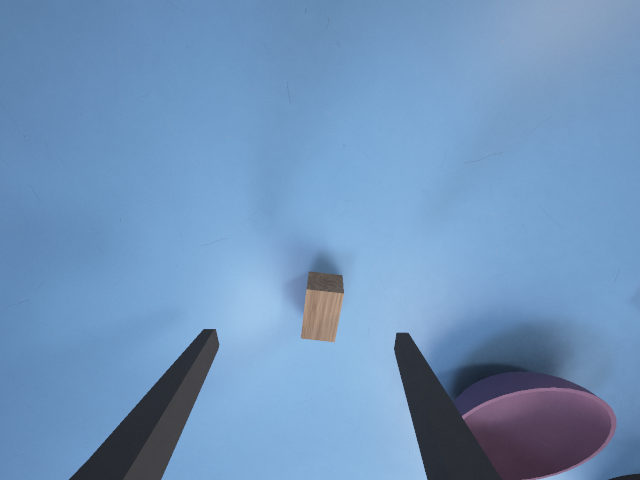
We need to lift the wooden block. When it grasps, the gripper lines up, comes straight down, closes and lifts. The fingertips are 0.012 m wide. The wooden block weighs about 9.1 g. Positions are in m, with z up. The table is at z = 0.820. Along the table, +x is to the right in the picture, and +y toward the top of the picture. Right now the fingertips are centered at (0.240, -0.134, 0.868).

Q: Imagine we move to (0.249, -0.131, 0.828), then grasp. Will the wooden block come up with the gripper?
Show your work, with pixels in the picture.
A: Open fingertips: (257, 283) and (395, 285)
Their height above the table: 0.008 m
Way in: clear.
The fingers overlap it by 0.011 m from their tips.
Width at the pads: 0.022 m
Once gripped, the pads press on it head-on.
Weight: about 9.1 g
Center of mass: (321, 306), 0.016 m horizontally from the middle of where it's gripped
The pads can hold that.
Answer: Yes.
